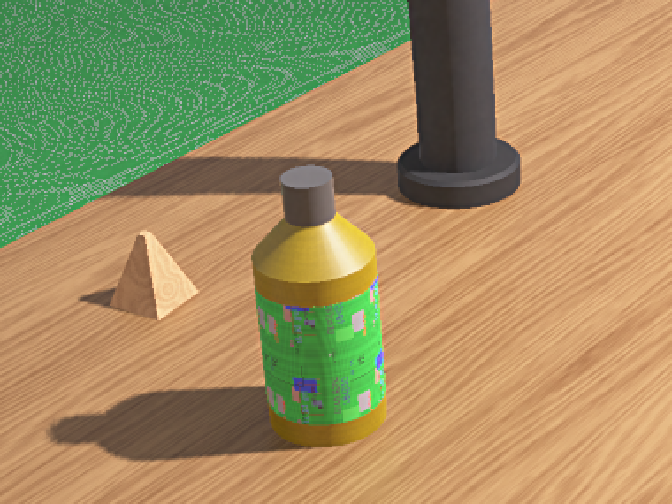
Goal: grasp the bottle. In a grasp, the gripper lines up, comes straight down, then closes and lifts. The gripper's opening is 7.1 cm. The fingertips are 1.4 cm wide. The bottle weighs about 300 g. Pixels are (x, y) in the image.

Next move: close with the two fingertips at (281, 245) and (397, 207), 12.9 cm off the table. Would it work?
No.
